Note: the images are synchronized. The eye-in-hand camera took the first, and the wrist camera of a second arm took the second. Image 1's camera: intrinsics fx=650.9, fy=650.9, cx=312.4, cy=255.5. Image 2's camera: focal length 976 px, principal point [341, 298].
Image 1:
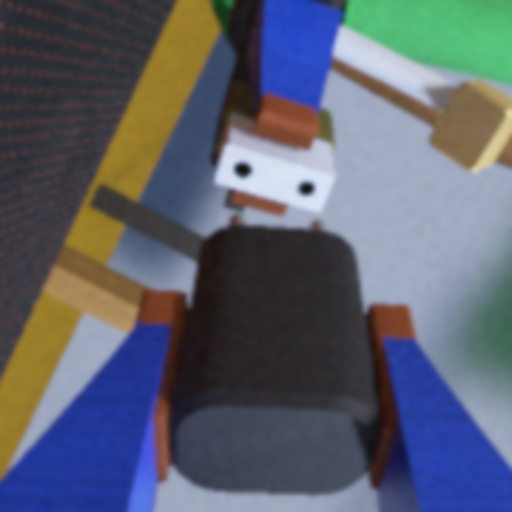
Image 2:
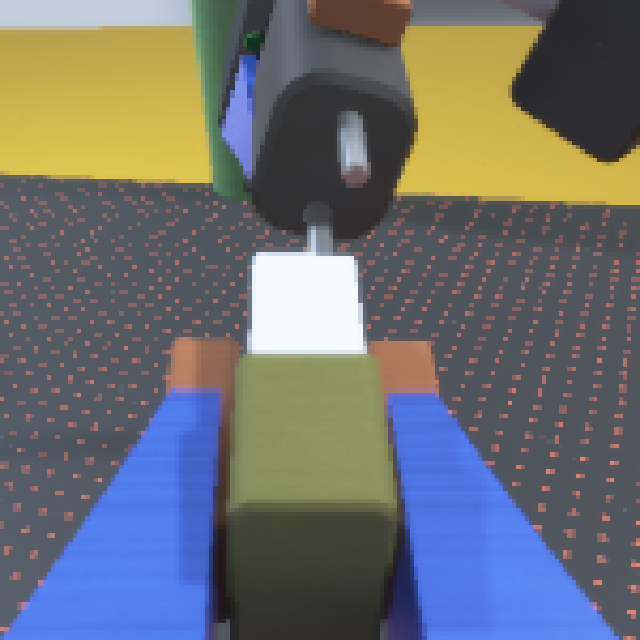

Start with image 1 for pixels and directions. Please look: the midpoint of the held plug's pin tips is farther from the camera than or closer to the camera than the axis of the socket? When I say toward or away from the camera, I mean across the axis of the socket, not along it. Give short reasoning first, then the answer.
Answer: Image 1: tip at [278, 222], socket at [275, 179]
Image 2: tip at [337, 224], socket at [299, 349]
Let g be the gap along the axis, d the offset away from image 1's camera, and s the offset to the right in image 1
s ≈ 1.1 mm
In image 1 it looks 10.3 mm out along the axis: 0.51 g + 0.86 d - 0.01 s = 10.3
In image 2 it looks 6.8 mm across the axis (right is positive): -0.94 d + 0.34 s = 6.8
Solving: g = 31.7 mm, d = -6.8 mm
Answer: Closer
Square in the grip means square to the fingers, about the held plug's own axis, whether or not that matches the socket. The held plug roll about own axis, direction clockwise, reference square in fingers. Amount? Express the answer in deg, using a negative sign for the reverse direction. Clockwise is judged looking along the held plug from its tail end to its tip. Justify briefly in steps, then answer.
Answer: Across its tip, its midline runs from [229, 219] to [326, 226]
Square in the fingers, that would run from [229, 219] to [326, 226]
So it's rolled about 0°
Answer: 0
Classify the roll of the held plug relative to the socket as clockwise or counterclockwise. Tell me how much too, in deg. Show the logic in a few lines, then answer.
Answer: Across its tip, its midline runs from [229, 219] to [326, 226]
Matched to the socket, that would run from [231, 210] to [323, 235]
So it's rolled about 14° counterclockwise
Answer: Counterclockwise, 14 deg
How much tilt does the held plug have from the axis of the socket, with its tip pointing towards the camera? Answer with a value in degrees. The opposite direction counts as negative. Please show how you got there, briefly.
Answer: Tip at [278, 222]
50 mm back along its center line: [274, 381]
If it were straight, that would be at [274, 381]
The difference has a component of 0.0 px farther from the camera
At about 3.8 px/mm, that's 0.0 / 3.8 = 0.0 mm
Its tail end leans asin(0.0 / 50) = 0° that way
Answer: 0
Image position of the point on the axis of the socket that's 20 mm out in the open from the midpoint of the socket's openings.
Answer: [273, 218]
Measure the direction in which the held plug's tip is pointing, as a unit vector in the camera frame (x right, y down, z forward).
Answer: [-0.03, -0.61, 0.79]
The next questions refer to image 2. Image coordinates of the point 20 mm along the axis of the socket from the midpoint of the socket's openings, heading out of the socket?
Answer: [297, 262]
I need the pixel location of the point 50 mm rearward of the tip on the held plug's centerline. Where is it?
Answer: [325, 85]
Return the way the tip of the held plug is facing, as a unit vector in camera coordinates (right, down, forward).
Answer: [0.05, 0.62, -0.78]
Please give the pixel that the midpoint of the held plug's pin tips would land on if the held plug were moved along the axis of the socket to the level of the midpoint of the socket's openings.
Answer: [349, 355]
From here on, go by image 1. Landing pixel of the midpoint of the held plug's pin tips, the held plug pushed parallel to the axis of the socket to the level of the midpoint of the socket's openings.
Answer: [279, 158]
